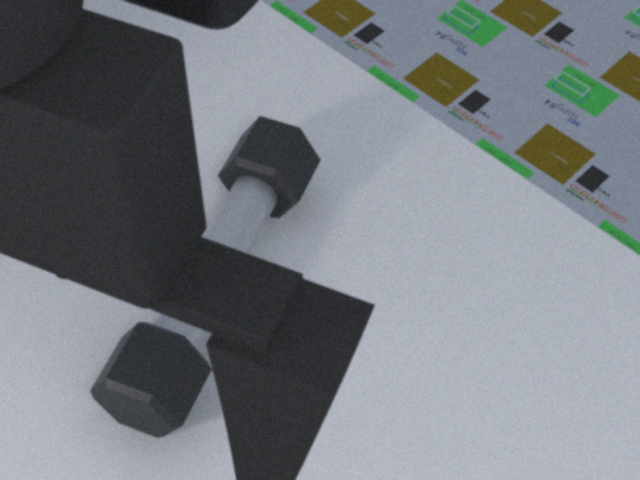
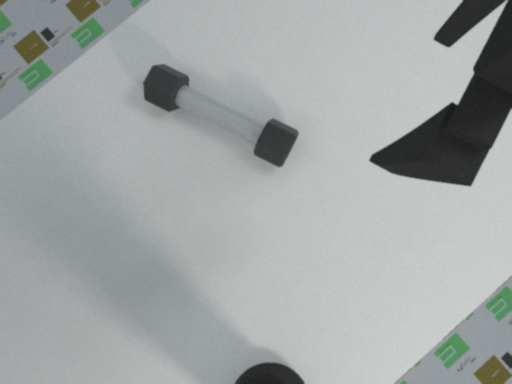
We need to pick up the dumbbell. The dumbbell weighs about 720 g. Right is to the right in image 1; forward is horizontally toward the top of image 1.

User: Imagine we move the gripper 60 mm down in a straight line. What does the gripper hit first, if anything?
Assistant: Nothing
